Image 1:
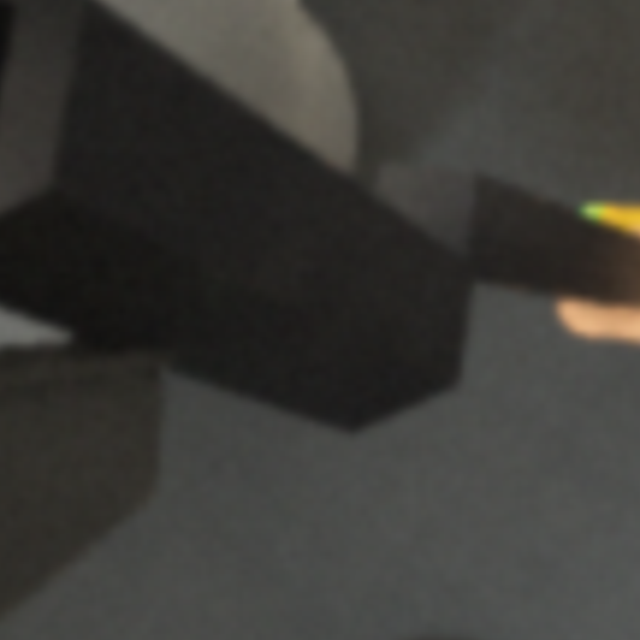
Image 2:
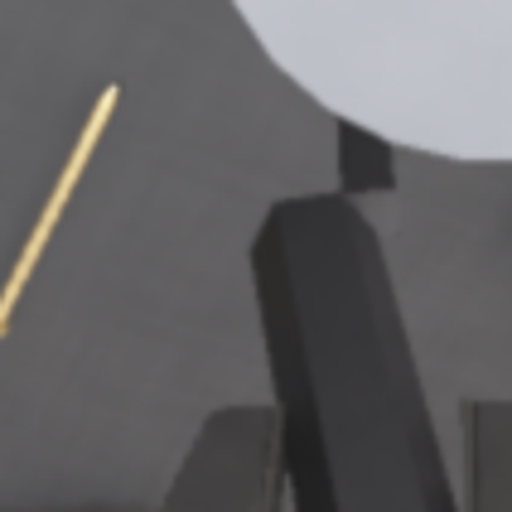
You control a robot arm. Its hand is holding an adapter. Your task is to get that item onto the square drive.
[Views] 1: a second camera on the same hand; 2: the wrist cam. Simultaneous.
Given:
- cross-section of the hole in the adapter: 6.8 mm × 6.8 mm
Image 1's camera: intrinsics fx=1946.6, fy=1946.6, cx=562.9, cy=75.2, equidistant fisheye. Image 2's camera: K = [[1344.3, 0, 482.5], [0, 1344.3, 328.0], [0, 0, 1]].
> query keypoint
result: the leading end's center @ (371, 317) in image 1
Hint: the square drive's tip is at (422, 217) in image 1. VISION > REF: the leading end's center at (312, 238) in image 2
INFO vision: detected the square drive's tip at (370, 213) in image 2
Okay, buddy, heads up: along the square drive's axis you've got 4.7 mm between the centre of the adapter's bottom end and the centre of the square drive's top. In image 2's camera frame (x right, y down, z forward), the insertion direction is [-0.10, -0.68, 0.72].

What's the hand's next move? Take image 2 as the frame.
Swing the adapter's tail end 8° left, pivoting on its leading end. Move the adapter 6.6 mm right and 0.6 mm away from the camera. Then push it straight on.
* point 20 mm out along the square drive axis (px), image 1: (295, 181)
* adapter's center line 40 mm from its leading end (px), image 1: (39, 142)
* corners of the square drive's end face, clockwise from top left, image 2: (340, 193), (396, 189), (399, 233), (344, 237)
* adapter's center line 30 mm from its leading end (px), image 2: (358, 433)
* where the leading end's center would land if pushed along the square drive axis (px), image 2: (312, 212)
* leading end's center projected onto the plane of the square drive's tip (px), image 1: (398, 321)
